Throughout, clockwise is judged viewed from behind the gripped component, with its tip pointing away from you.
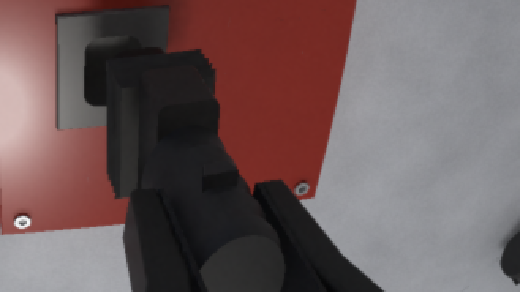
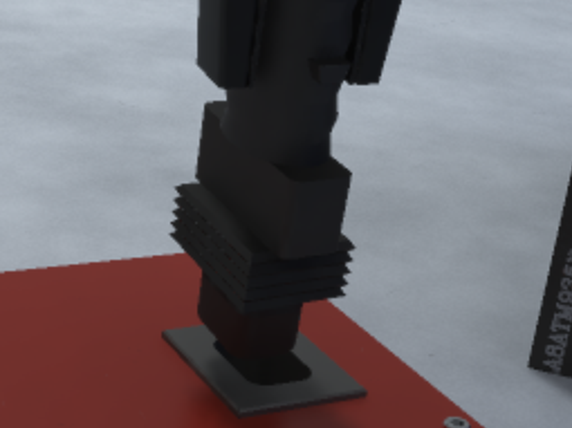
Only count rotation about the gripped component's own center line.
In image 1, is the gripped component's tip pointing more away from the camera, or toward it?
away
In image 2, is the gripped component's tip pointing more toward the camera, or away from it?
away
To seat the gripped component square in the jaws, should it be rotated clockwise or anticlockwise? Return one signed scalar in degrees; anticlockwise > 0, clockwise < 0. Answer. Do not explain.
-6
